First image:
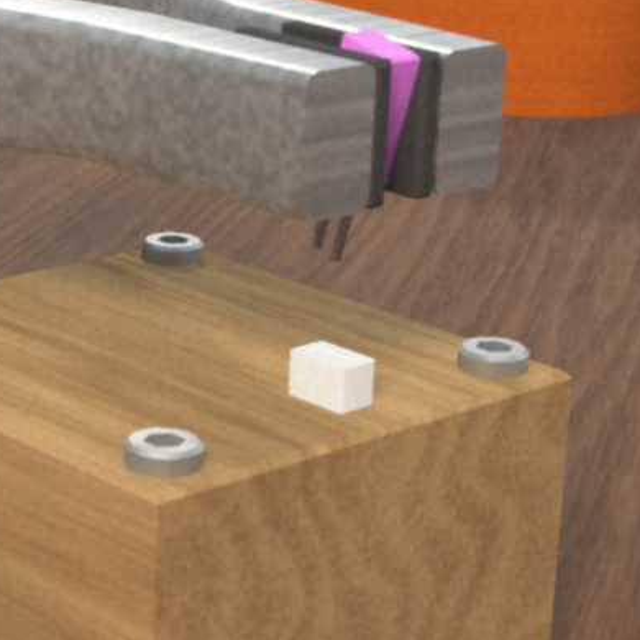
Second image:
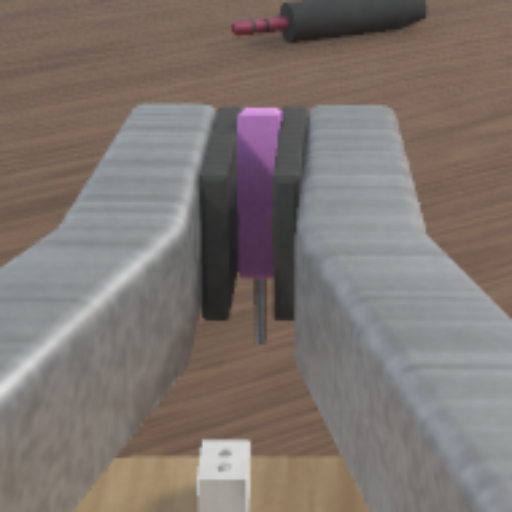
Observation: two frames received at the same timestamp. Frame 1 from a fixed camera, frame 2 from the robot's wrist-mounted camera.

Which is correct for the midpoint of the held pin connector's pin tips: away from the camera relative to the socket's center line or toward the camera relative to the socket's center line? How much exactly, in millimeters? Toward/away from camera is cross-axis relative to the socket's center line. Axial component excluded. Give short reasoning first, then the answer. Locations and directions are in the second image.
The second image: bottom at [260, 341], socket at [224, 459]
The first image: bottom at [325, 252], socket at [332, 354]
Let g be the gap along the axis, d the offset away from the second image's camera, and s the offset to the right in the second image
s ≈ 3.5 mm
In the second image it looks 10.1 mm out along the axis: 0.86 g + 0.5 d - 0.01 s = 10.1
In the first image it looks -1.1 mm across the axis (right is positive): 0.77 d - 0.64 s = -1.1
Solving: g = 10.9 mm, d = 1.5 mm
So: 1.5 mm away

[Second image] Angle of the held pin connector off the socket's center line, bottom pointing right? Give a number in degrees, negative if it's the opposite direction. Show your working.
Bottom at [260, 341]
20 mm back along its center line: [259, 118]
If it were straight, that would be at [258, 130]
The difference has a component of 2.5 px right
At about 11.38 px/mm, that's 2.5 / 11.38 = 0.2 mm
Its rear end leans asin(0.2 / 20) = 1° that way, so its bottom points left
So: -1

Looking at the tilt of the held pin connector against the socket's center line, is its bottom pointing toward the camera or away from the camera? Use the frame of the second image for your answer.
Toward
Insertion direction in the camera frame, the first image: [-0.02, 0.96, 0.27]
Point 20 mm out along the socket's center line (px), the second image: [220, 254]
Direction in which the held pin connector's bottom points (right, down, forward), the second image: [0.00, 1.00, 0.01]
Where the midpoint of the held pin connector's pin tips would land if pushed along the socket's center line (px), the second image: [262, 450]
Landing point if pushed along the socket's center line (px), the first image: [319, 366]

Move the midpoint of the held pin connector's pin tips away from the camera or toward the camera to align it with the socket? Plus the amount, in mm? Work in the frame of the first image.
3.6 mm away

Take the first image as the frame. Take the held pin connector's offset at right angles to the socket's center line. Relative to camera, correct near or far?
Far
